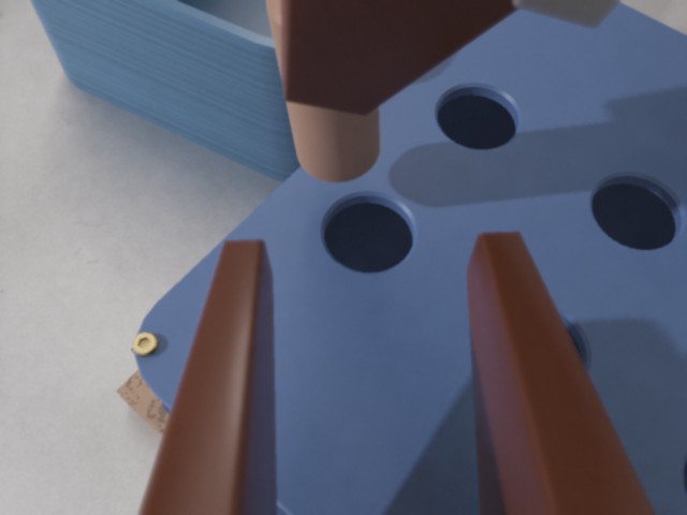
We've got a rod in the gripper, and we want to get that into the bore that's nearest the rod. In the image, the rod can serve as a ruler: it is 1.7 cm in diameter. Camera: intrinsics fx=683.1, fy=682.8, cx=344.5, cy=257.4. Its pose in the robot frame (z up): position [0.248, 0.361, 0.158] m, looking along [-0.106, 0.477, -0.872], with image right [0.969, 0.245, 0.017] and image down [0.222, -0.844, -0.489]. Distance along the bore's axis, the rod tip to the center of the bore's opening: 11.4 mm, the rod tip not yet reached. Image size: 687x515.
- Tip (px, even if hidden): (339, 154)
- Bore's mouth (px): (369, 231)
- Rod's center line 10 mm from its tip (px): (335, 122)
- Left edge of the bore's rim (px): (324, 228)
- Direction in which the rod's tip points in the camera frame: [0.06, 0.48, 0.88]
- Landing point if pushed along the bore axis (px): (338, 186)
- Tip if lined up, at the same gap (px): (371, 201)
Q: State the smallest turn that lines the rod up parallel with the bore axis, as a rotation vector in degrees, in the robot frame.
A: [-2, 4, 0]
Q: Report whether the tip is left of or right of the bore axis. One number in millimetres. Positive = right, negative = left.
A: -7
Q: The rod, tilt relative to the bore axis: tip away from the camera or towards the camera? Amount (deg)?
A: Away, 0.9 degrees
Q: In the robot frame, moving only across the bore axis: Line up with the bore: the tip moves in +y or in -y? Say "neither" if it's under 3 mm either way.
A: -y
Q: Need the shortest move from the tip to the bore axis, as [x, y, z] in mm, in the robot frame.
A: [9.2, -9.6, 0.0]
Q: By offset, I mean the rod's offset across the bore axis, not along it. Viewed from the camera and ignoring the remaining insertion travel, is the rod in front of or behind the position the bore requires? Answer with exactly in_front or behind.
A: behind
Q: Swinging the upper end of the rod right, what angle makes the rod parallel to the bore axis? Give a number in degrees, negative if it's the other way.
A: +4.5
